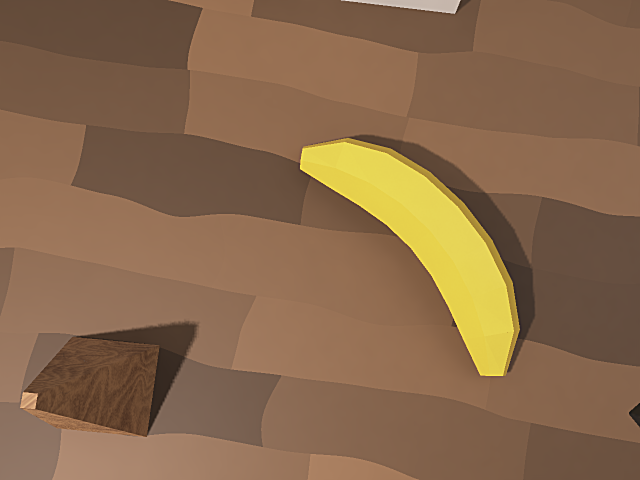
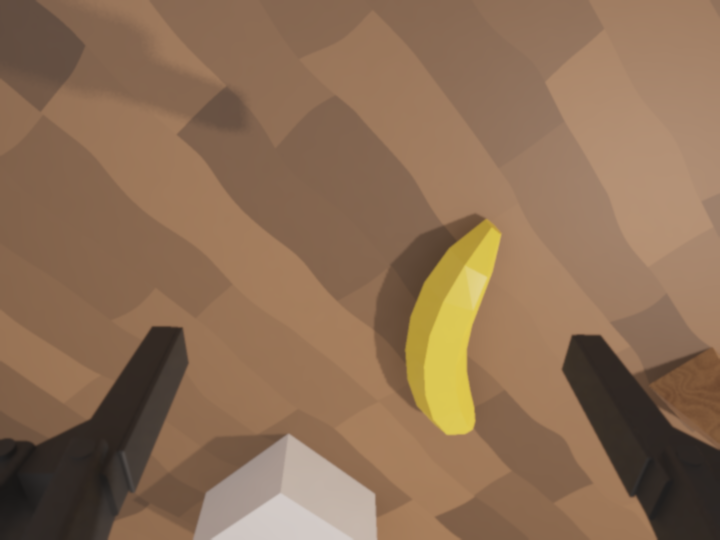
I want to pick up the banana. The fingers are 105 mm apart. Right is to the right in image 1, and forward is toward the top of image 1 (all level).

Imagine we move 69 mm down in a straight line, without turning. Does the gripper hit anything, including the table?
No.
